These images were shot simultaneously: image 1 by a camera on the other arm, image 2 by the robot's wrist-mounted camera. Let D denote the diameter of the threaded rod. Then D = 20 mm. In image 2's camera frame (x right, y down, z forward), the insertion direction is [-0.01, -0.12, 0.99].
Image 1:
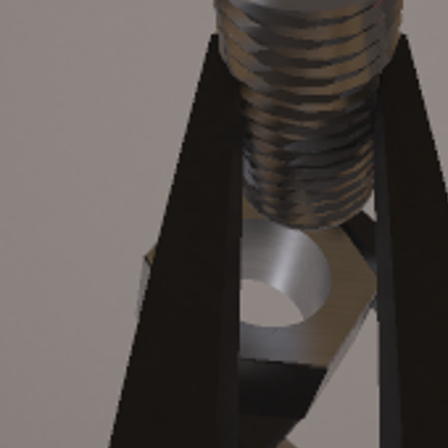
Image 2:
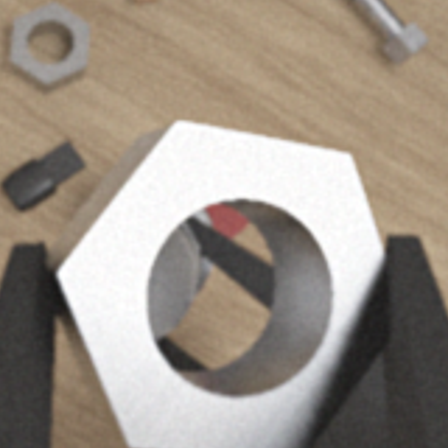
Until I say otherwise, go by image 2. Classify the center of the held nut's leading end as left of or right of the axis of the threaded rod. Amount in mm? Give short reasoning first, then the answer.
Leading end at (193, 286), threaded rod at (126, 276)
Gap along the axis ≈ 18.7 mm
Pushed straight on, it lands at (196, 272)
Its miss has a component of 70.5 px right
Scale that way ≈ 7.39 px/mm
Offset = 70.5 / 7.39 = 9.5 mm
Answer: 9.5 mm right
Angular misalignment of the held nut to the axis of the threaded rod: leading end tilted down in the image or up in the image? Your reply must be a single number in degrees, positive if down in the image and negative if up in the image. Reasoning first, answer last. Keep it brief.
Leading end at (193, 286)
10 mm back along its center line: (220, 292)
If it were straight, that would be at (191, 295)
The difference has a component of 2.5 px up in the image
At about 9.38 px/mm, that's 2.5 / 9.38 = 0.3 mm
Its tail end leans asin(0.3 / 10) = 2° that way, so its leading end points down in the image
Answer: 2
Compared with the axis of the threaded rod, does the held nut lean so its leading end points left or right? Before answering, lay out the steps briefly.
Leading end at (193, 286)
10 mm back along its center line: (220, 292)
If it were straight, that would be at (191, 295)
The difference has a component of 28.9 px right
At about 9.44 px/mm, that's 28.9 / 9.44 = 3.1 mm
Its tail end leans asin(3.1 / 10) = 18° that way, so its leading end points left
Answer: left
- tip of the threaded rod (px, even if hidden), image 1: (308, 169)
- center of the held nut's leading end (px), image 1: (265, 270)
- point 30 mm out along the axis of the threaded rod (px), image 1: (308, 257)
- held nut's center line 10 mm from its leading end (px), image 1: (254, 306)
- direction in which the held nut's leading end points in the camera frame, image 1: [0.22, -0.73, -0.65]
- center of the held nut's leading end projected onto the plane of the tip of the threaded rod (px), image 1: (259, 215)
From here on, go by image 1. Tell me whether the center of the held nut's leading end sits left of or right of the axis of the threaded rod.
left
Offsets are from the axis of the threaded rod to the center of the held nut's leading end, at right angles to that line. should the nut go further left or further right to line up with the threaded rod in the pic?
further right
